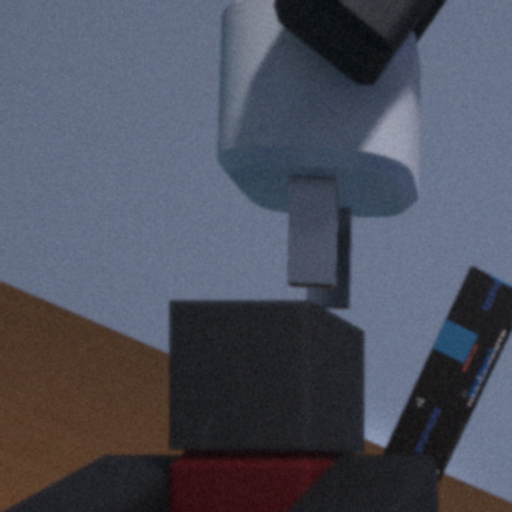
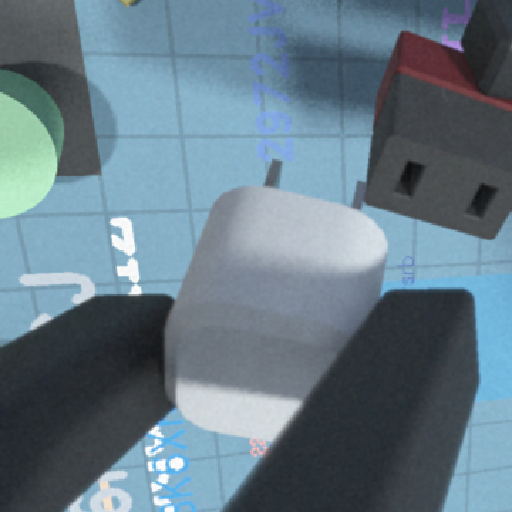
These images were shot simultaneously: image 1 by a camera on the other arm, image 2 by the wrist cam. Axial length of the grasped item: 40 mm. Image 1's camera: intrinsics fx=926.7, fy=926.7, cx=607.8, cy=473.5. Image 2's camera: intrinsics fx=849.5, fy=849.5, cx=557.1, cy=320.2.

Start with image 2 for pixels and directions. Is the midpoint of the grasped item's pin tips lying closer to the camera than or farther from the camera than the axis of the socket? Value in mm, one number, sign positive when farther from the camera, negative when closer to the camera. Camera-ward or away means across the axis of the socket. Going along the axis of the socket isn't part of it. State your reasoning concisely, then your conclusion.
Image 2: leading end at (318, 184), socket at (445, 191)
Image 1: leading end at (320, 298), socket at (276, 317)
Let g be the gap along the axis, d the offset away from image 2's camera, and s the offset to the right in image 2
s ≈ -20.0 mm
In image 2 it looks 0.0 mm out along the axis: 0.67 g + 0.74 d + 0.08 s = 0.0
In image 1 it looks 3.1 mm out along the axis: 0.99 g - 0.02 d + 0.15 s = 3.1
Solving: g = 6.1 mm, d = -3.4 mm
Answer: -3.4
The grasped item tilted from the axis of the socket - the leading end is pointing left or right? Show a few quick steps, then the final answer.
Leading end at (318, 184)
30 mm back along its center line: (277, 332)
If it were straight, that would be at (291, 336)
The difference has a component of 13.5 px left
At about 7.89 px/mm, that's 13.5 / 7.89 = 1.7 mm
Its tail end leans asin(1.7 / 30) = 3° that way, so its leading end points right
Answer: right
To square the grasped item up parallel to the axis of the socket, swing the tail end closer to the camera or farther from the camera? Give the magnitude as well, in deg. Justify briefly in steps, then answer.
If it were straight, the grasped item would be seen about 43° from end-on
It's seen about 42° from end-on
Its tail end leans 43 - 42 = 1° closer to the camera, so its leading end points farther from the camera
Answer: farther, 1 degree
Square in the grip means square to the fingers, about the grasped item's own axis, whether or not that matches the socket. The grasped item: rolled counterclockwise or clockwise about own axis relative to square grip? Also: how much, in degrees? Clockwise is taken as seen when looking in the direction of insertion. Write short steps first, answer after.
Across its leading end, its midline runs from (271, 172) to (364, 195)
Square in the fingers, that would run from (272, 185) to (363, 182)
So it's rolled about 21° clockwise
Answer: clockwise, 21 degrees
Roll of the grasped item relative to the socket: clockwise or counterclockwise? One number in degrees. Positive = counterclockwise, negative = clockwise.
6
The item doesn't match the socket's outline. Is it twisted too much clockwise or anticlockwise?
anticlockwise
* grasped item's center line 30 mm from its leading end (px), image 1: (325, 97)
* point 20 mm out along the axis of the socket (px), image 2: (441, 280)
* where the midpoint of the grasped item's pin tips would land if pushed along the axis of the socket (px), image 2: (322, 158)
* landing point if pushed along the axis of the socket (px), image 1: (320, 340)
